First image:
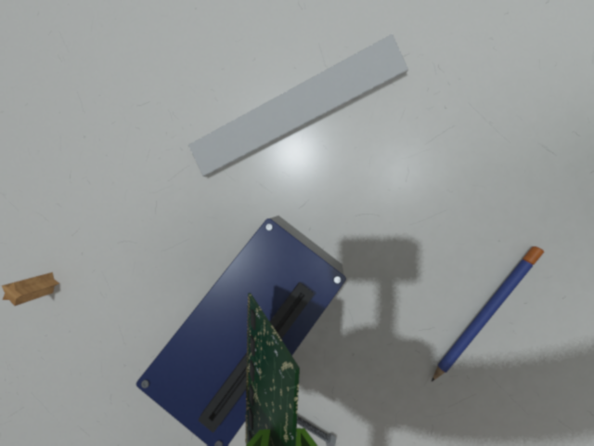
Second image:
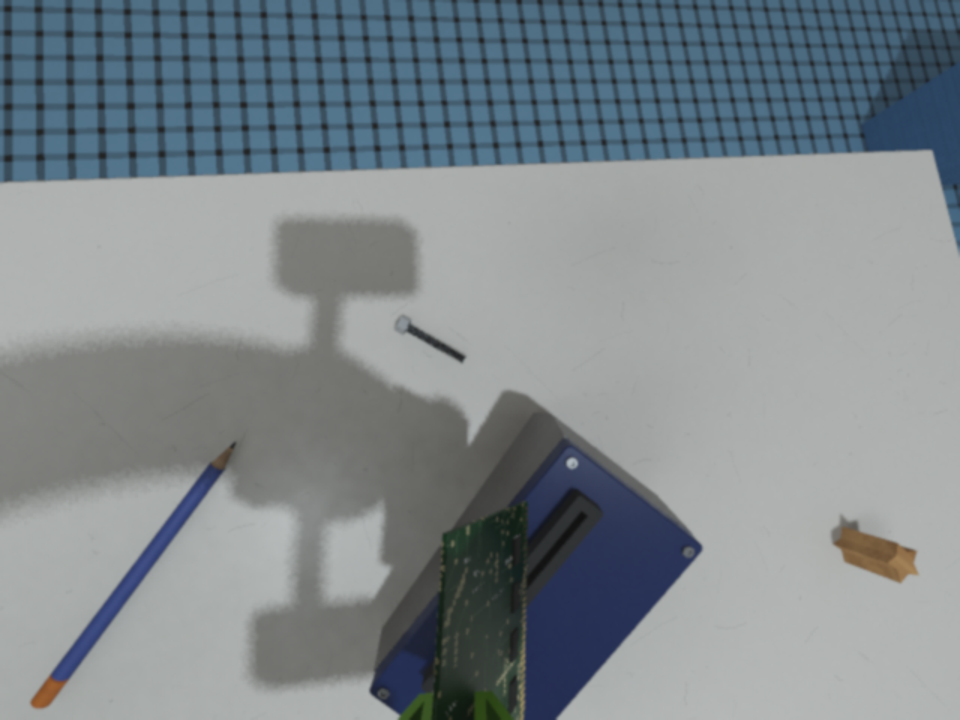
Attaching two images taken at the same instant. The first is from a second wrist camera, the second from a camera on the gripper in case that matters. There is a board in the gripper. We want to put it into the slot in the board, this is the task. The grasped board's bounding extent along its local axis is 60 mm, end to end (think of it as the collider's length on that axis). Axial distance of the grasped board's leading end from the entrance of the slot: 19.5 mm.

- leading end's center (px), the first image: x=247, y=370
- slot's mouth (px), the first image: x=258, y=354
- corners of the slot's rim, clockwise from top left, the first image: x=300, y=293, x=303, y=296, x=213, y=420, x=209, y=416
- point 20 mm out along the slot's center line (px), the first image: x=254, y=369
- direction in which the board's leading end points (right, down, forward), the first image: [-0.45, -0.15, 0.88]
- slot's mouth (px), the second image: x=510, y=603
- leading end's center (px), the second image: x=523, y=640
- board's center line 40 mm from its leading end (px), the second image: x=471, y=707
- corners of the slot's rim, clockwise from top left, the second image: x=579, y=513, x=586, y=518, x=443, y=689, x=437, y=684
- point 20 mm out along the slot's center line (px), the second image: x=512, y=643
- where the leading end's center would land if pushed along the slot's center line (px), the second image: x=519, y=601
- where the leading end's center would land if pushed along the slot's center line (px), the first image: x=252, y=356
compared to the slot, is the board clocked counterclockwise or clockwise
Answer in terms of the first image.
counterclockwise
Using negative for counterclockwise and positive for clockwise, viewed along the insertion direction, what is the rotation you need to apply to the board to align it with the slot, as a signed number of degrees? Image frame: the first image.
+39°
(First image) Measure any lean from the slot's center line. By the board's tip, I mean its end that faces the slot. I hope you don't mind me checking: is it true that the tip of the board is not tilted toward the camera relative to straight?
No
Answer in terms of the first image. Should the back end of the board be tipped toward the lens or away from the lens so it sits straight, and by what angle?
Toward the lens, 9°
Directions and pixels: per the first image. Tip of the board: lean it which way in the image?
Right
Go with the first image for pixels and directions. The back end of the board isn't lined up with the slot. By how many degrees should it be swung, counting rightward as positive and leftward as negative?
-28°
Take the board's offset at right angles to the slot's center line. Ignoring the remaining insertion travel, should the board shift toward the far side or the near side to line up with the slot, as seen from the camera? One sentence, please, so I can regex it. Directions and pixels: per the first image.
It should shift toward the near side.
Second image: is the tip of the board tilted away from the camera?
yes
